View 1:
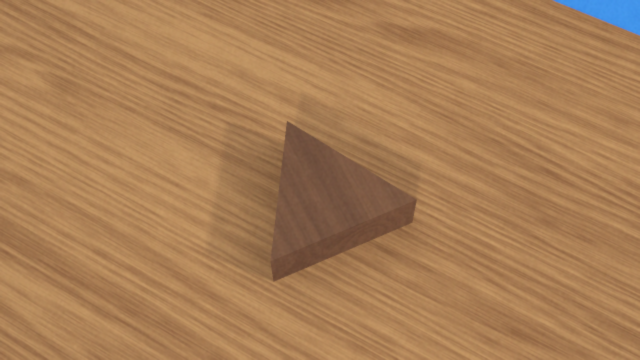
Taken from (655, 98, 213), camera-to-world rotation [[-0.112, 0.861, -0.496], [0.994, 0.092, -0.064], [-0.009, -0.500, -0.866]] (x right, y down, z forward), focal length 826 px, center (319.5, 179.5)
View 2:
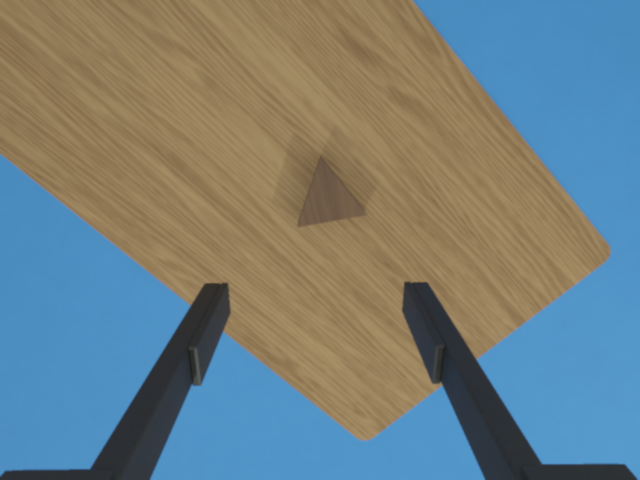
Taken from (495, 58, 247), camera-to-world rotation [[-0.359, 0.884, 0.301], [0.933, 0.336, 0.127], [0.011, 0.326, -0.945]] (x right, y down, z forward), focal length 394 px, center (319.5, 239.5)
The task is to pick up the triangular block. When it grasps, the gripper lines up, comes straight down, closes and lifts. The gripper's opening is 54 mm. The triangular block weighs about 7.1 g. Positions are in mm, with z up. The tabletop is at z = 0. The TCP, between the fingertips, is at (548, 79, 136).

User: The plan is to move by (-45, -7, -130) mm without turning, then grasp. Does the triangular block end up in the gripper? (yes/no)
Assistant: no
